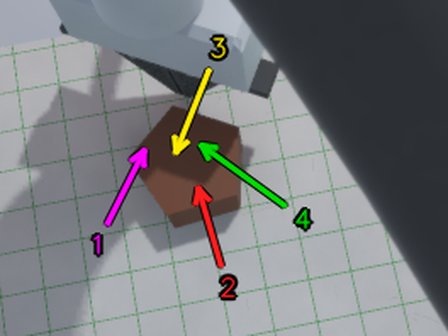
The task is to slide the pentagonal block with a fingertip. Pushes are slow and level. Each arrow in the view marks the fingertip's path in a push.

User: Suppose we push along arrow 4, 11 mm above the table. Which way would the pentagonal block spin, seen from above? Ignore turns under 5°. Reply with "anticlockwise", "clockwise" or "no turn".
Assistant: anticlockwise
